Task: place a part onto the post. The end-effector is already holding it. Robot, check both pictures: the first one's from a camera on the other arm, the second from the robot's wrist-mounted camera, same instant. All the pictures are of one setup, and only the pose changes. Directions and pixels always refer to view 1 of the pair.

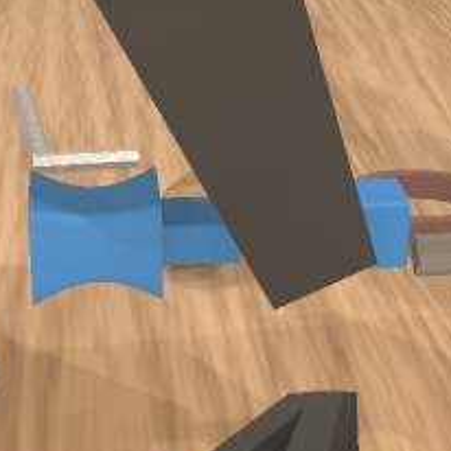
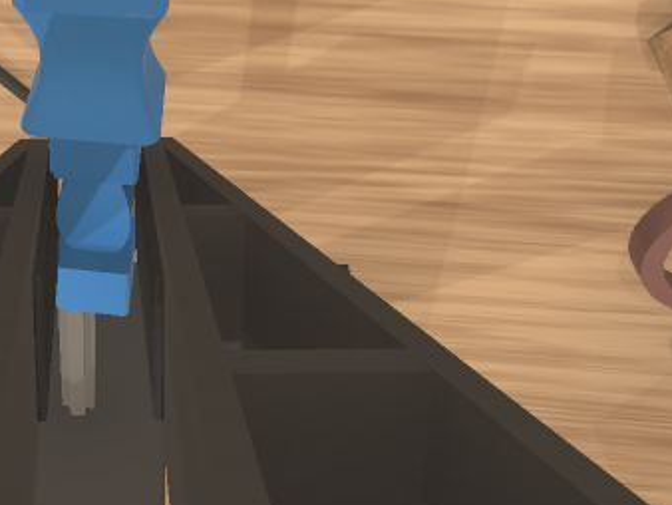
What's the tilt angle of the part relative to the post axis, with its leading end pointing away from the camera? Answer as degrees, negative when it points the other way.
0.0
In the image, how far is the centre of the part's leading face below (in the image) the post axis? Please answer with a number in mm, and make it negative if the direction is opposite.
-5
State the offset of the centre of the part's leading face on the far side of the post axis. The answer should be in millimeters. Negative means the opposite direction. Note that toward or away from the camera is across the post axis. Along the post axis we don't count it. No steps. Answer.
2
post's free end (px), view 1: (414, 255)
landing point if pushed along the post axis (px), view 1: (411, 221)
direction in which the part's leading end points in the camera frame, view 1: [0.97, -0.04, 0.23]

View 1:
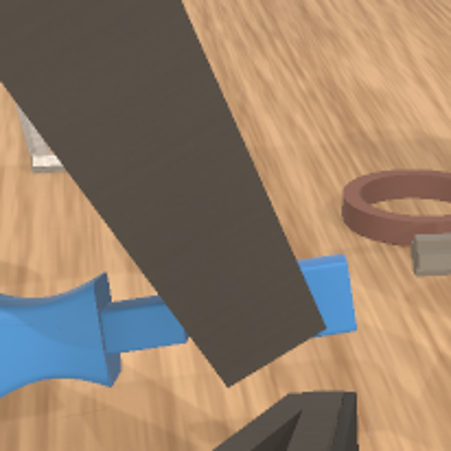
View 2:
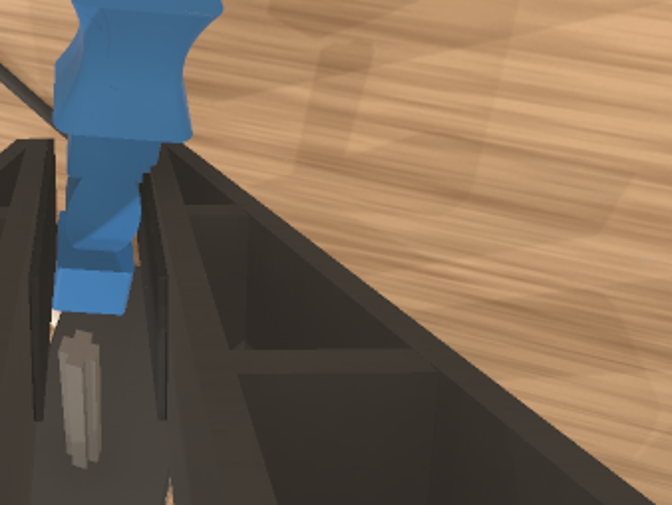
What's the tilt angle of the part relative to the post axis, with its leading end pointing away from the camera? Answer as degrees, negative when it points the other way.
-8.4
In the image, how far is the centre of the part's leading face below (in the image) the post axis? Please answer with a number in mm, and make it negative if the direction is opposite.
5
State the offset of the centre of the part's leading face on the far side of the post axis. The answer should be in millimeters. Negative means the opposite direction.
2
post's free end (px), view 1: (414, 255)
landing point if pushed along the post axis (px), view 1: (413, 288)
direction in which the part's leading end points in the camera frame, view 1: [0.99, -0.14, 0.09]

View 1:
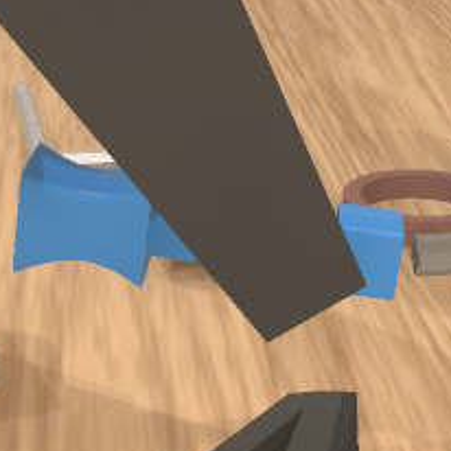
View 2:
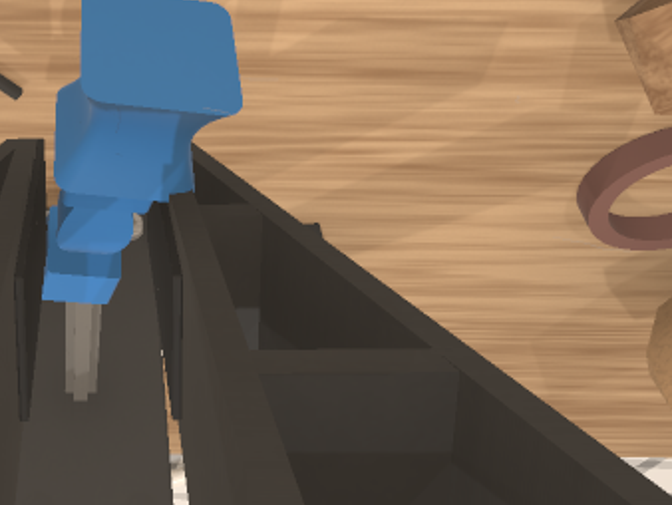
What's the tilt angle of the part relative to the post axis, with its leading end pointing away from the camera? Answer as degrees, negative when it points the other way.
-5.7
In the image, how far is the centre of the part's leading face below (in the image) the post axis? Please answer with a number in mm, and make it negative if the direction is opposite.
0
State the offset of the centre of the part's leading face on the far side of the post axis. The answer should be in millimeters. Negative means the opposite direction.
-2
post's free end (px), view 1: (414, 255)
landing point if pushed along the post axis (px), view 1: (417, 254)
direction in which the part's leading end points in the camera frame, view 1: [0.98, 0.14, 0.13]
